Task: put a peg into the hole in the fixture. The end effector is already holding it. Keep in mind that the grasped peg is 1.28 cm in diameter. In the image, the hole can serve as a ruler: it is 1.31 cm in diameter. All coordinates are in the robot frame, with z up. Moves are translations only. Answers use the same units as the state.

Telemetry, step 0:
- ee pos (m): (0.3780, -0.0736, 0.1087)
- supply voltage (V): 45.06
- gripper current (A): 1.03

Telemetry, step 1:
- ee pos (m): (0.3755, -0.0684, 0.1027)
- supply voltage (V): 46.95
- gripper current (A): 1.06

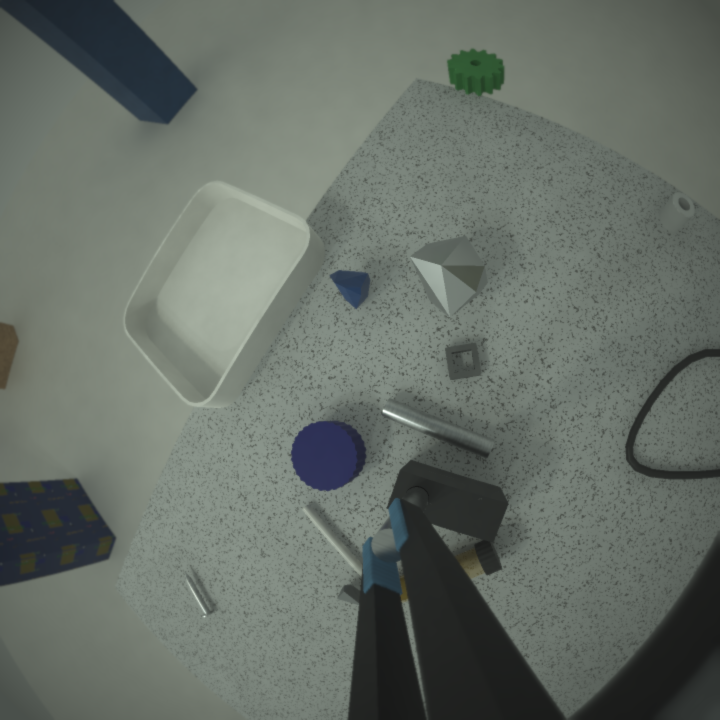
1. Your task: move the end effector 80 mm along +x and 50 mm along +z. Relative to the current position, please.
(0.0800, 0.0000, 0.0500)
